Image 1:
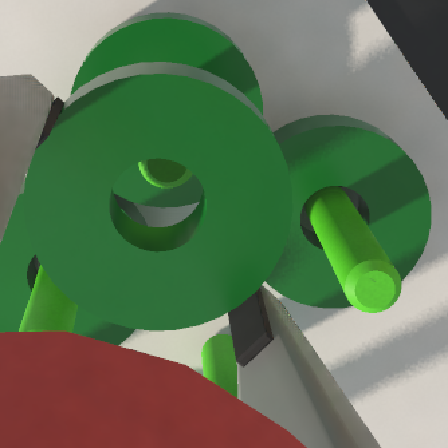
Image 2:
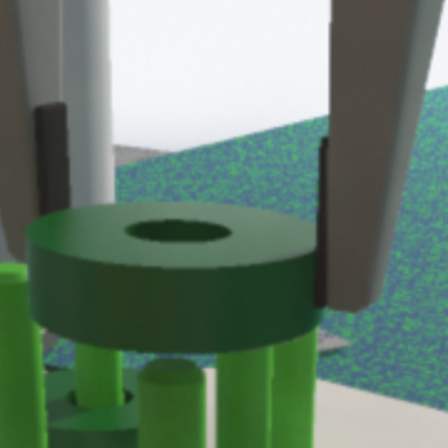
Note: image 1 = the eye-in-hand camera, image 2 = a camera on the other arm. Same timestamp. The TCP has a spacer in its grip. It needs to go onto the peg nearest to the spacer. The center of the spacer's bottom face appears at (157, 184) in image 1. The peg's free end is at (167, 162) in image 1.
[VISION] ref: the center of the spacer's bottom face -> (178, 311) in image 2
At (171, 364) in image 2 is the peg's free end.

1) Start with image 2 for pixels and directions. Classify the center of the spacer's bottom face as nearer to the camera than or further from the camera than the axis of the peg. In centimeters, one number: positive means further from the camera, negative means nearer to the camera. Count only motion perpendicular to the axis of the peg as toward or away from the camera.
0.2
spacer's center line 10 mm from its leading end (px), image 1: (157, 200)
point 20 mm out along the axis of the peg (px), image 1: (168, 191)
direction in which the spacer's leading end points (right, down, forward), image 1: [0.03, -0.19, 0.98]
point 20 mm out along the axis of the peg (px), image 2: (170, 245)
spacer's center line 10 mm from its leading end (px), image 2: (178, 251)
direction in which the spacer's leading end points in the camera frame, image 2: [-0.04, 0.90, 0.43]
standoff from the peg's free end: 0.9 cm
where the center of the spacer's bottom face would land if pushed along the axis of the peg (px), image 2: (179, 360)
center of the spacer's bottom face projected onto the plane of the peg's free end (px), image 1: (157, 172)
